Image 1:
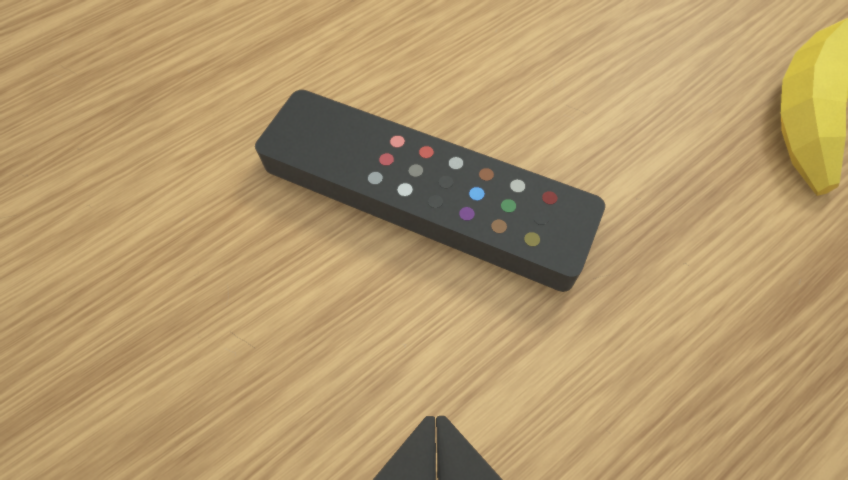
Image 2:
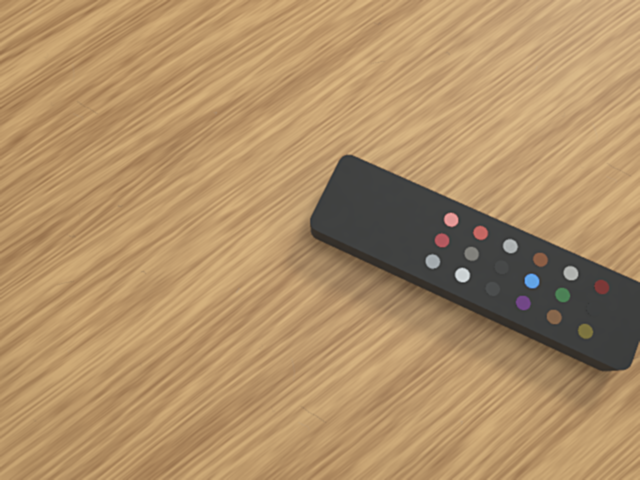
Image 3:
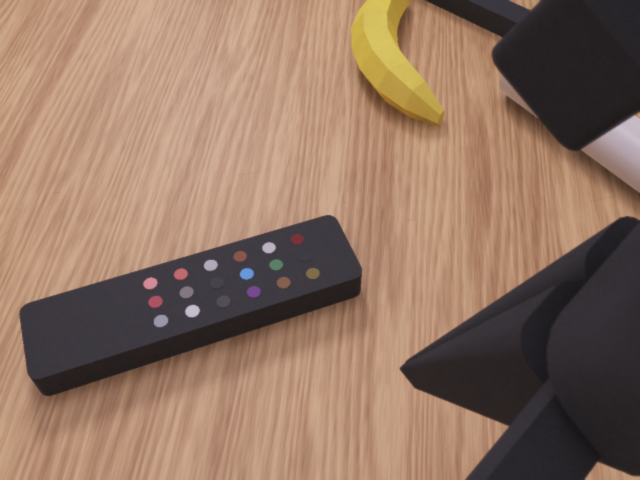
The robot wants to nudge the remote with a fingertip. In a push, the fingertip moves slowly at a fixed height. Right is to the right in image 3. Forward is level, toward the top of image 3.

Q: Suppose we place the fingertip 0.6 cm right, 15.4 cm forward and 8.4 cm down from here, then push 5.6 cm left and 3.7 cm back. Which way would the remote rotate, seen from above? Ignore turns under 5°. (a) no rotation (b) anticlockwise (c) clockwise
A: a
